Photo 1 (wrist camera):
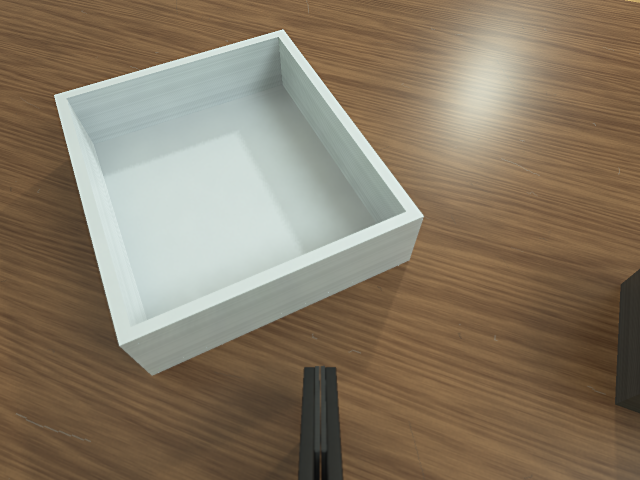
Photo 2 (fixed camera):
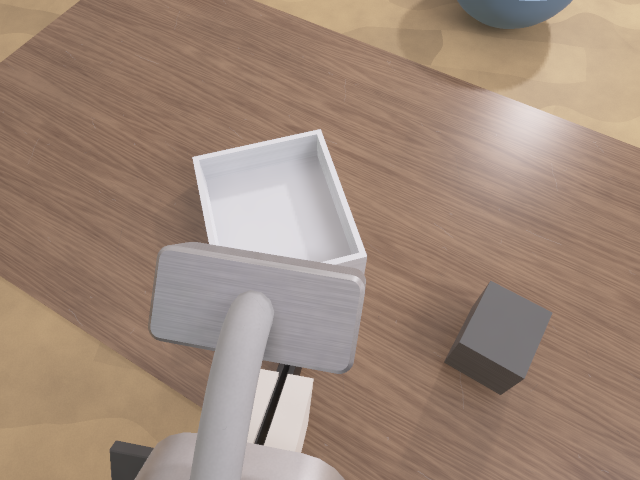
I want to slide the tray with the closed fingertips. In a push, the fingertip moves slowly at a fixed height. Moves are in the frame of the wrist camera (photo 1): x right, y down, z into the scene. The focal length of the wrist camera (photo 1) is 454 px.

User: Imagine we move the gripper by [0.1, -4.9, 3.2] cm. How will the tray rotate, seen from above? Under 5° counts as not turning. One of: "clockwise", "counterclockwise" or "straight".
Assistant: counterclockwise

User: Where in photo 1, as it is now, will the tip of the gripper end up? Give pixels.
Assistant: [322, 232]

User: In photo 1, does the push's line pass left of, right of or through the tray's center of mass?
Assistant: Right of it
